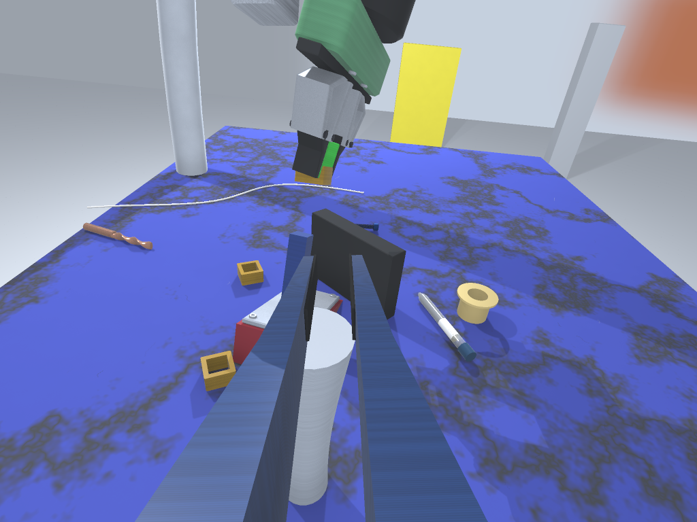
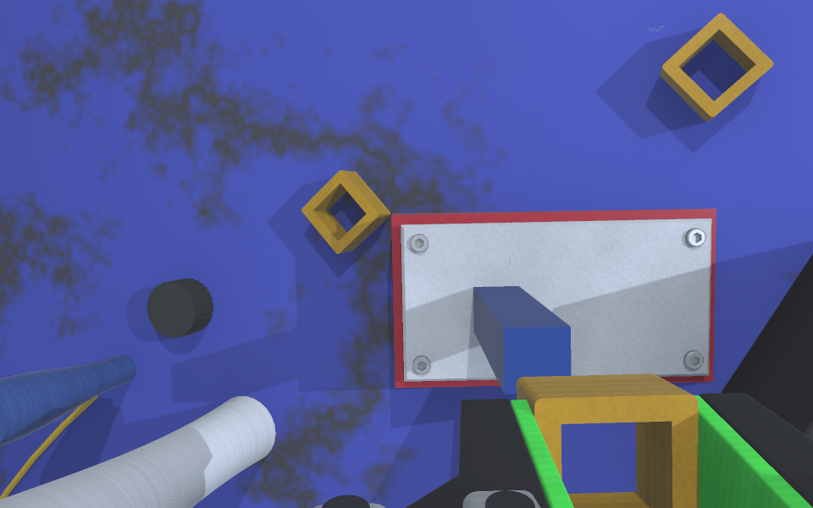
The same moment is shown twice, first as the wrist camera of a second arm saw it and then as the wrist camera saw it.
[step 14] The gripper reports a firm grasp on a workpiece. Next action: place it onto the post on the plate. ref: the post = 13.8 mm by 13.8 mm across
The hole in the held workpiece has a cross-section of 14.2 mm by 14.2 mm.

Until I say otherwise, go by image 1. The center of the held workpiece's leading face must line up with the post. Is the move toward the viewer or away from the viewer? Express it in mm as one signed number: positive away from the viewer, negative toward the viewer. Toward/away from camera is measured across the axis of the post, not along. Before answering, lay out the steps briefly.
Image 1: leading end at [313, 183], post at [301, 234]
Image 2: leading end at [587, 445], post at [537, 360]
Let g be the gap along the axis, d the offset away from image 1's camera, and s the offset to the right in image 1
s ≈ 3.0 mm
In image 1 it looks 37.4 mm out along the axis: 0.98 g + 0.21 d = 37.4
In image 2 it looks -2.0 mm across the axis (right is positive): 0.95 d - 0.31 s = -2.0
Solving: g = 38.4 mm, d = -1.1 mm
So: 1.1
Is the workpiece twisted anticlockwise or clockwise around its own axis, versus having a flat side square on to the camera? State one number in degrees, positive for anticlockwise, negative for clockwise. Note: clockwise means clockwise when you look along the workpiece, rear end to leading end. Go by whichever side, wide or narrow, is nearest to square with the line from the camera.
-19
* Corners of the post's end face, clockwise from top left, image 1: [289, 233], [296, 231], [313, 234], [307, 237]
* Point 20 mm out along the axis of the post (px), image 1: [305, 207]
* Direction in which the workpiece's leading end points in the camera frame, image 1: [-0.12, 0.97, 0.22]
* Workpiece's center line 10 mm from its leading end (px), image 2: [610, 470]
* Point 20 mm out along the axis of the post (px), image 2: [559, 388]
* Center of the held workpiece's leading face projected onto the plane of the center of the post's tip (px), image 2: [537, 375]
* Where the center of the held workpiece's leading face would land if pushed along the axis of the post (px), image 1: [305, 235]
